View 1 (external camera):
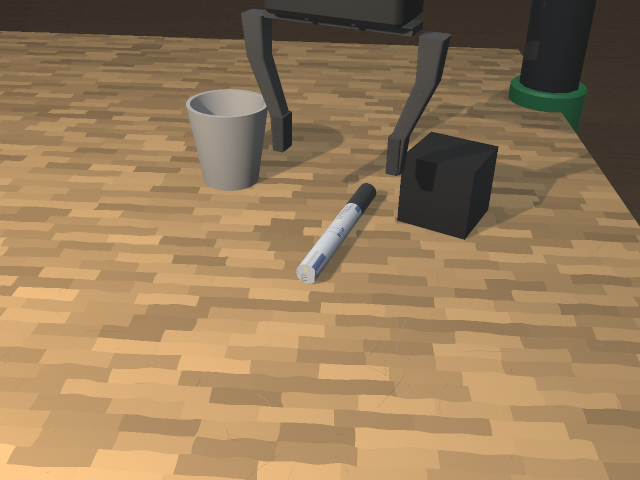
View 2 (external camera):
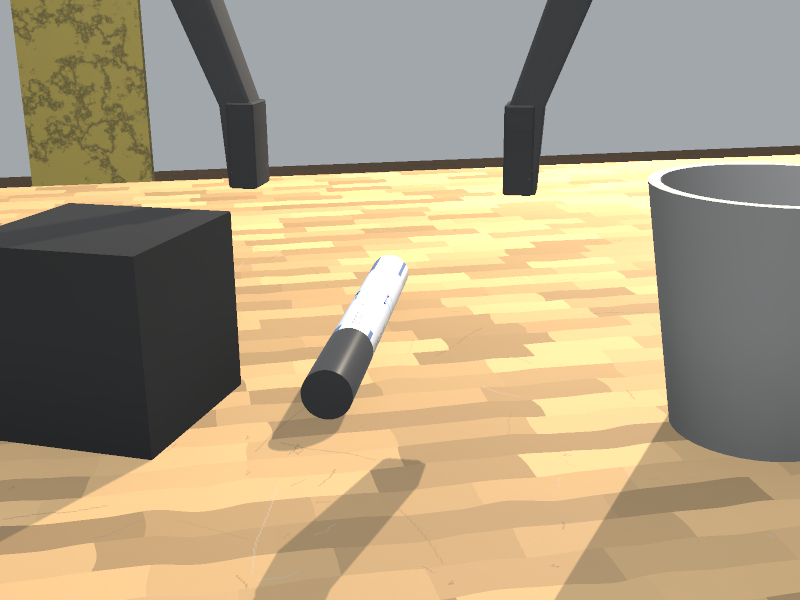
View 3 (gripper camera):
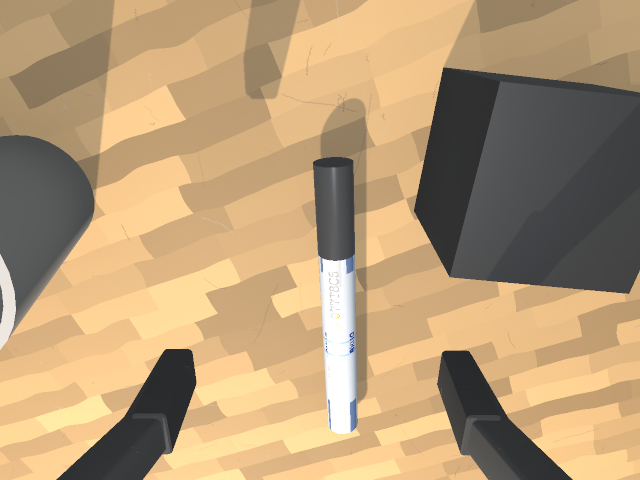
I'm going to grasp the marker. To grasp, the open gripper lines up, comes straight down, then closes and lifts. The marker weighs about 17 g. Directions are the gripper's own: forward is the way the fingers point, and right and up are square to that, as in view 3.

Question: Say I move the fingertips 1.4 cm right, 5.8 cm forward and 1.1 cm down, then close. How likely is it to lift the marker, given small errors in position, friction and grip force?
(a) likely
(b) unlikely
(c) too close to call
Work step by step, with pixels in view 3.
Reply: Open fingertips: (257, 302) and (434, 303)
Their height above the table: 0.3 cm
Way in: clear.
The fingers overlap it by 1.3 cm from their tips.
Width at the pads: 1.6 cm
Once gripped, the pads press on it head-on.
Weight: about 17 g
Center of mass: (338, 309), 0.0 cm horizontally from the middle of where it's gripped
The pads can hold that.
Answer: a

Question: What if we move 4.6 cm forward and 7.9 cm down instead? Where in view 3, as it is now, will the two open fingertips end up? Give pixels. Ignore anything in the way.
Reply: (234, 428) and (398, 428)

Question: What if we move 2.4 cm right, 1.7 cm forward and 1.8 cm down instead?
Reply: (272, 374) and (484, 375)

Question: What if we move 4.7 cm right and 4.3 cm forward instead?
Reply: (328, 300) and (522, 301)

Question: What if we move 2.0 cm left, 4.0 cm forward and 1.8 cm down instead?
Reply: (177, 337) and (366, 338)
